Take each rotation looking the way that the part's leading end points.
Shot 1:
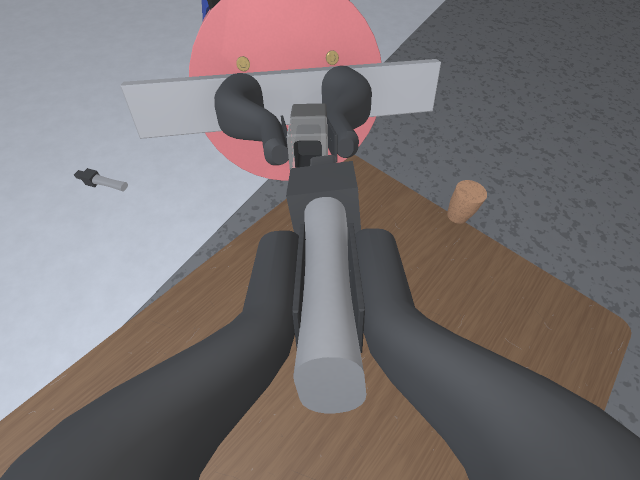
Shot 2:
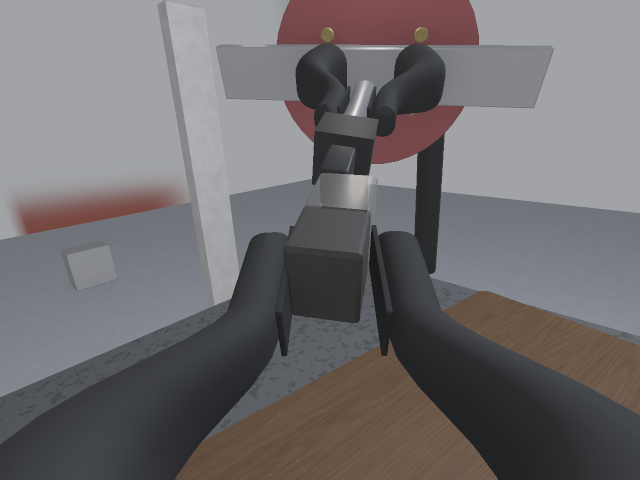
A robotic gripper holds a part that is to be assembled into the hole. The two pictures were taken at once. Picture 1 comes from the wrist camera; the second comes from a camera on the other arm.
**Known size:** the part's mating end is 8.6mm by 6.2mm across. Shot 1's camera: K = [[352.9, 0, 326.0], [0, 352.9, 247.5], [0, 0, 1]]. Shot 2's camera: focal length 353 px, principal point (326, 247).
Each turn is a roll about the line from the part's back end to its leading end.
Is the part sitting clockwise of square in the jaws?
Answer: no
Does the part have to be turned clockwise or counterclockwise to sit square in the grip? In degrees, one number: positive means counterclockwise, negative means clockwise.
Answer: -6
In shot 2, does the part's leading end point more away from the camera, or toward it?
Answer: toward
